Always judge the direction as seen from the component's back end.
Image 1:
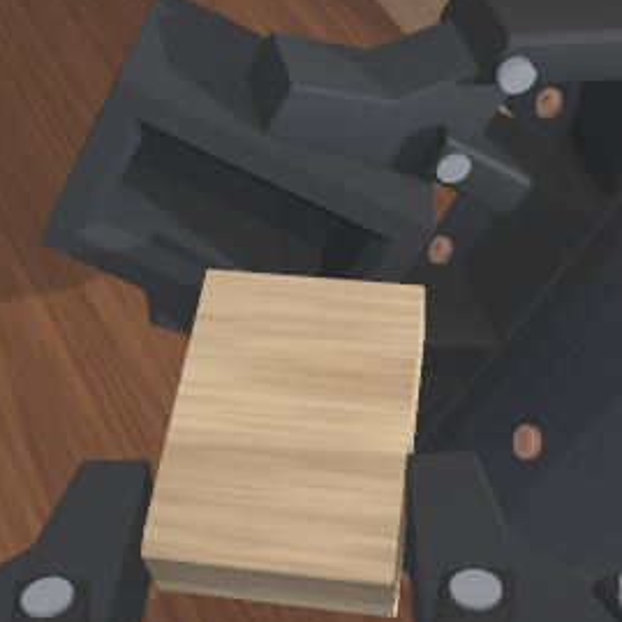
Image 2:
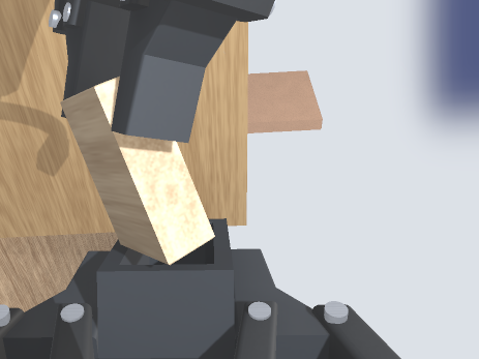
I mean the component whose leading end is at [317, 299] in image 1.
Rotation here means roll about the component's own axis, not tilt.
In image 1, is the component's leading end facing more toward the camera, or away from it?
away
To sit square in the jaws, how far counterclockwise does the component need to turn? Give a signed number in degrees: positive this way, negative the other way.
-2
